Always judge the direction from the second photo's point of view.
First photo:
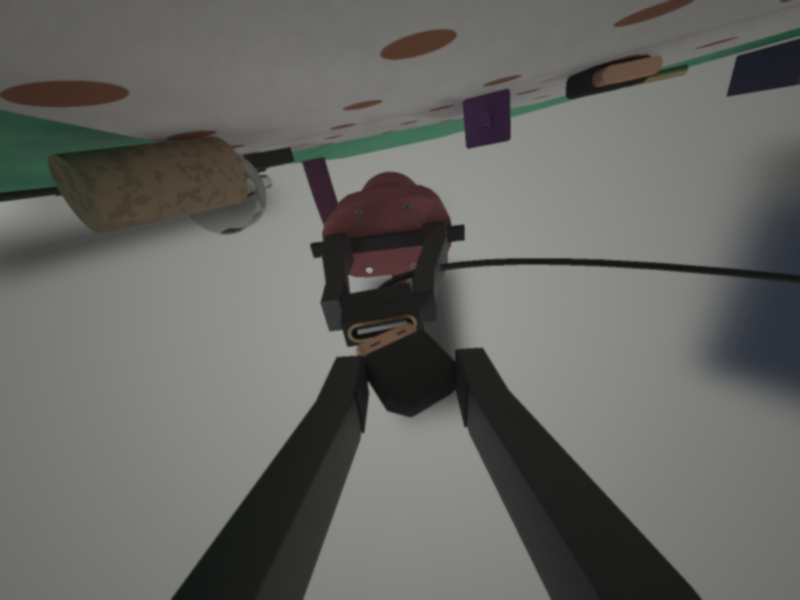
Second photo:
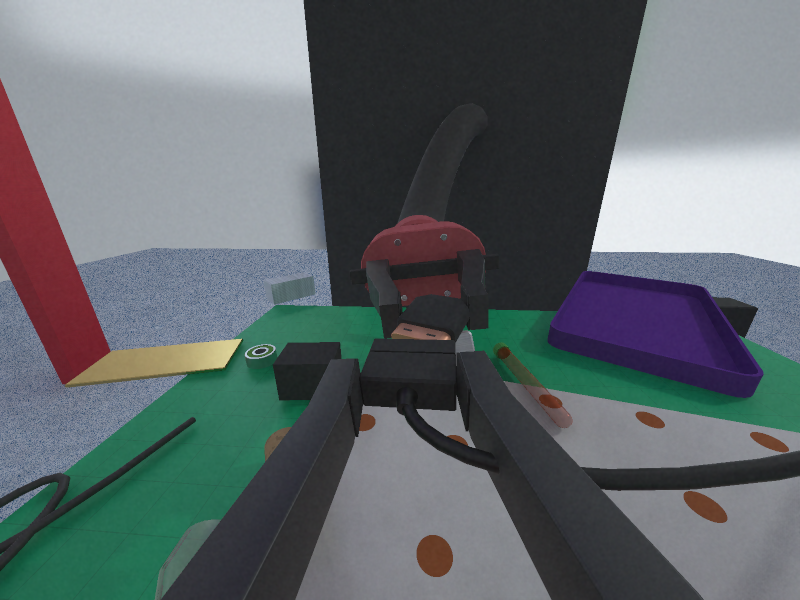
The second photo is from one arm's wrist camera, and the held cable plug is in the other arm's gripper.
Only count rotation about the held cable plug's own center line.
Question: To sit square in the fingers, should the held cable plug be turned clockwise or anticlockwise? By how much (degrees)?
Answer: Clockwise, 3.5°
